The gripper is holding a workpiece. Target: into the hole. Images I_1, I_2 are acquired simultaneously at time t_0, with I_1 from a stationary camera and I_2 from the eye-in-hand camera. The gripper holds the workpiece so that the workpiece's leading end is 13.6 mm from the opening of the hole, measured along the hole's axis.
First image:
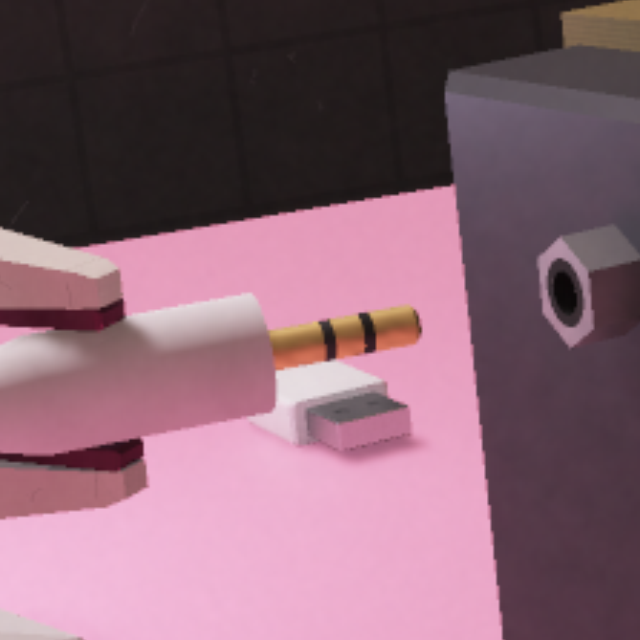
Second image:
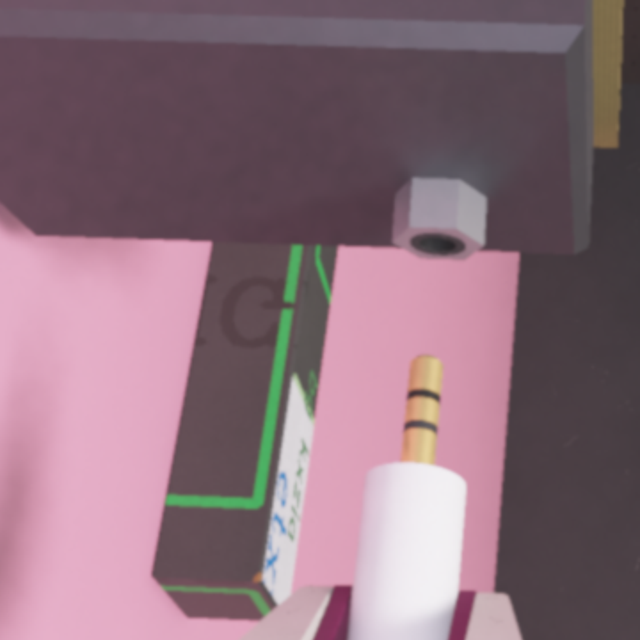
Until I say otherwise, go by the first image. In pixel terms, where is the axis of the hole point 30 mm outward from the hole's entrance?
(253, 367)

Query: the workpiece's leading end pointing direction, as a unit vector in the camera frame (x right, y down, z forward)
[0.96, -0.20, 0.17]

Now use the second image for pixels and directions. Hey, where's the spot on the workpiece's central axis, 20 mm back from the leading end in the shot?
(410, 538)

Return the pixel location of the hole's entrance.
(437, 244)

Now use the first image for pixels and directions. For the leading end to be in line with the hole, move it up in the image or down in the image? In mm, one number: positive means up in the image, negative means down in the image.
0

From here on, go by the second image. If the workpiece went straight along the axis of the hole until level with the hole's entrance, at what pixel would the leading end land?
(434, 237)

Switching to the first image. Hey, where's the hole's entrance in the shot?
(565, 293)

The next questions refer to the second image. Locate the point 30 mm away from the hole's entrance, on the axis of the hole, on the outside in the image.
(420, 516)

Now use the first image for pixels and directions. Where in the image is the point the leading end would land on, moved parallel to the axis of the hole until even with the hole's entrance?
(554, 290)

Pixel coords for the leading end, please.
(417, 323)

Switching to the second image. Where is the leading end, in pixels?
(427, 360)

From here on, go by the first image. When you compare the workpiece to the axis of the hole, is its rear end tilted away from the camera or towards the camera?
Away

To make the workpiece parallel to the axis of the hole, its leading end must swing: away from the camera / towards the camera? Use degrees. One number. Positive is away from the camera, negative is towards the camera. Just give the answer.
9.9

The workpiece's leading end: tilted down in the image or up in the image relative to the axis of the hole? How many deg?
2.6° down

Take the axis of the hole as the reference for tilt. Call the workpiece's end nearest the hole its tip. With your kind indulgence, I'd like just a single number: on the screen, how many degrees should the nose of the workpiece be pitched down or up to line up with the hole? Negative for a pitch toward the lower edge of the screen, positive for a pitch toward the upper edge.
+2.6°

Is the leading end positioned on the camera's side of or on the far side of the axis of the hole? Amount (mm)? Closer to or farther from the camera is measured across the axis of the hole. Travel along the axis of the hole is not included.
2 mm to the far side

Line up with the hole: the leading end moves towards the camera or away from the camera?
Towards

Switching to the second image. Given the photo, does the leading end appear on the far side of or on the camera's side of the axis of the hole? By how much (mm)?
2 mm to the camera's side
